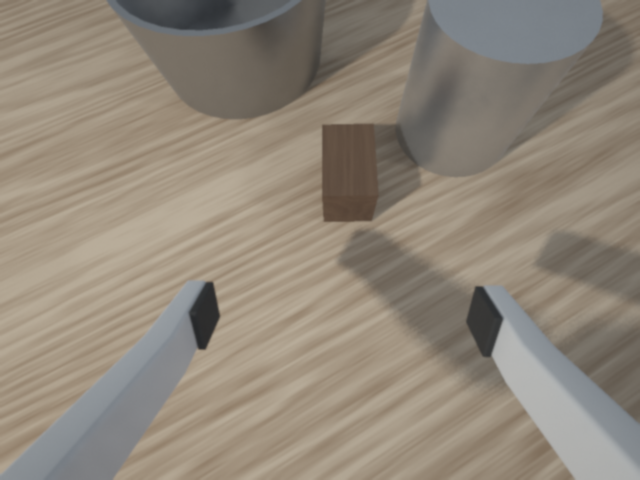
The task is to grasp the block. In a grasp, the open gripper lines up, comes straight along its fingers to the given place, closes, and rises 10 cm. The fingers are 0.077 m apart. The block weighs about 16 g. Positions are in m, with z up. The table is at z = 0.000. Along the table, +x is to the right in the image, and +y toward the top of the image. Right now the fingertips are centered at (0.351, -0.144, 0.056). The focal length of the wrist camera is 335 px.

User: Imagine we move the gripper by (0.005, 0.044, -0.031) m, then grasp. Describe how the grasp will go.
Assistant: The fingers miss it, and close on air.

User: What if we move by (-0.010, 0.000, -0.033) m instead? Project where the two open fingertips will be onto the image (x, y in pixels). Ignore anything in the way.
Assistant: (218, 315) and (411, 319)

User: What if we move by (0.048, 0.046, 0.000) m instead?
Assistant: (364, 169) and (588, 169)

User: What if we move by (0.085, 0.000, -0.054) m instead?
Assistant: (441, 321) and (618, 324)
